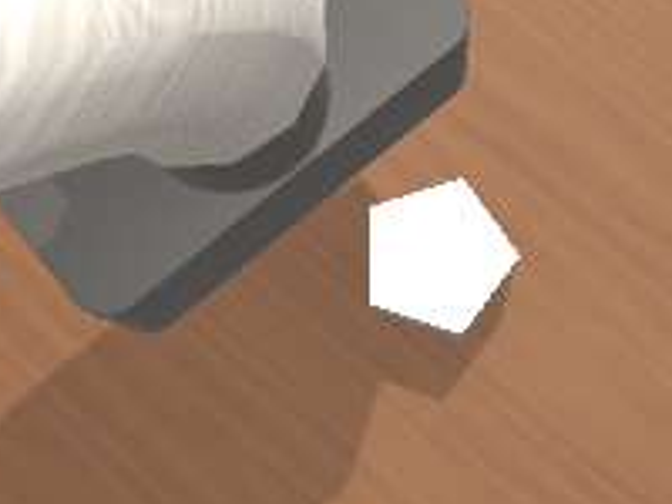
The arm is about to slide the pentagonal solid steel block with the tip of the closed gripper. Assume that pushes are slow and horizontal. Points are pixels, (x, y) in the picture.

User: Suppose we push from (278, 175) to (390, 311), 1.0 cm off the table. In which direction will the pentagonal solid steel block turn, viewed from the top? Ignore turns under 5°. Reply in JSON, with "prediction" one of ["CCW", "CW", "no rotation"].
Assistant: {"prediction": "CCW"}
